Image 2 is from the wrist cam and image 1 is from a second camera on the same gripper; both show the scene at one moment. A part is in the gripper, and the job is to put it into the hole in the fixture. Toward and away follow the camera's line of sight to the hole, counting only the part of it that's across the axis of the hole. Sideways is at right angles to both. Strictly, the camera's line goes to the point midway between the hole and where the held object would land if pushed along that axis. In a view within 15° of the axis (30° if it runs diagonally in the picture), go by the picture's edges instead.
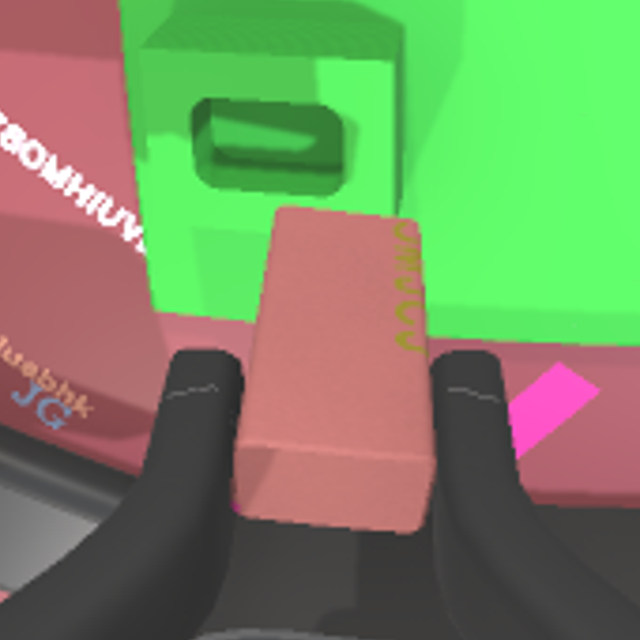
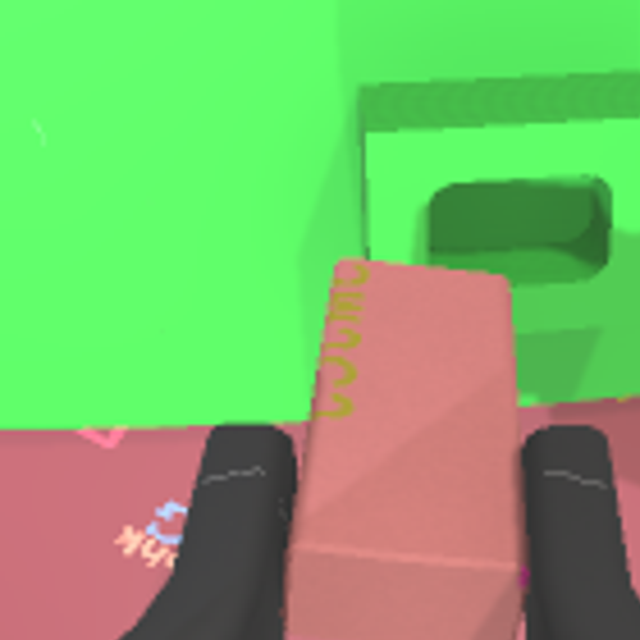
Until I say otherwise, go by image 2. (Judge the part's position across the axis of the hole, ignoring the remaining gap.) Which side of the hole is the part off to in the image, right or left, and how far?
Left, 12.5 mm

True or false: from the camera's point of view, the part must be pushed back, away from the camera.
True

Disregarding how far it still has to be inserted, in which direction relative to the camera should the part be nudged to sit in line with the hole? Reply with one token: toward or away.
away

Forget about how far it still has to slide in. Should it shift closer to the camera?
No

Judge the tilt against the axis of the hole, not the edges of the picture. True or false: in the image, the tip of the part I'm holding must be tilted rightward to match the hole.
False

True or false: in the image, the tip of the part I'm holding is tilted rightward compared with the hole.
True

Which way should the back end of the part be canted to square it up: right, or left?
It should be canted right.

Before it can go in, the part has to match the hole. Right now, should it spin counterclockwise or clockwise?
counterclockwise

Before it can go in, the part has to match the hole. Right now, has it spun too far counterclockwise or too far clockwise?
clockwise

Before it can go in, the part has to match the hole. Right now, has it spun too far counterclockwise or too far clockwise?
clockwise

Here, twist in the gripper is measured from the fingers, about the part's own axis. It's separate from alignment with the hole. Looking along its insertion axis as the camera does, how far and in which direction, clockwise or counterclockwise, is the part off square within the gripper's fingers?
It's 7° clockwise off square in the fingers.

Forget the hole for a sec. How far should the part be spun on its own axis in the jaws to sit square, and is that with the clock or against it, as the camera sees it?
7 degrees against the clock

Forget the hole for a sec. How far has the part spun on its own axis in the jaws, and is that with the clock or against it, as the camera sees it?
7 degrees with the clock
